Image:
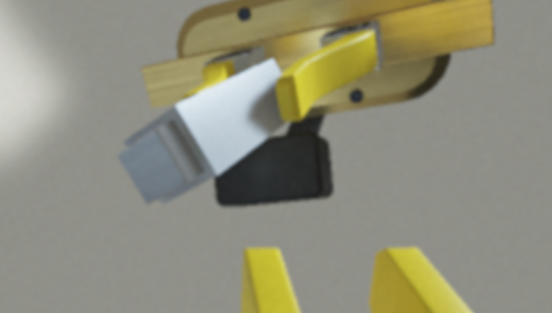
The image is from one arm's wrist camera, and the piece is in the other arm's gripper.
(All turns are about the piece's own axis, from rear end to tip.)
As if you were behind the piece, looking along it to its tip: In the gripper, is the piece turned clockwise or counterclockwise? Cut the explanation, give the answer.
clockwise

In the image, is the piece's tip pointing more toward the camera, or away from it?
toward

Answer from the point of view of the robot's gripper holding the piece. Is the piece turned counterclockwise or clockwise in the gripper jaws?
clockwise

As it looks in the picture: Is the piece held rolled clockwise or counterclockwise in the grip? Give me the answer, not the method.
counterclockwise

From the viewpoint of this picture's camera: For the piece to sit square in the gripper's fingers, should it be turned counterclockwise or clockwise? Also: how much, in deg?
21.0° clockwise
